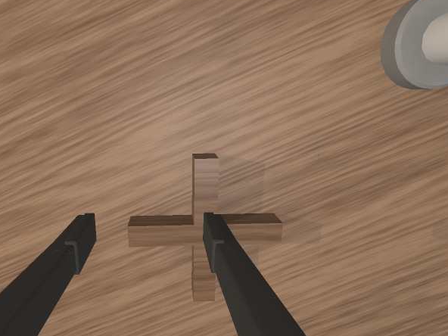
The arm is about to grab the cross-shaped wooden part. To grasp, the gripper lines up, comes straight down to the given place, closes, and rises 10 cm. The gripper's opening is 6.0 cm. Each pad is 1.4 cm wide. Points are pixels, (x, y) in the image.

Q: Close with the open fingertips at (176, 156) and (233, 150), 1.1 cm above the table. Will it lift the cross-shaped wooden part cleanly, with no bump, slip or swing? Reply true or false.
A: true
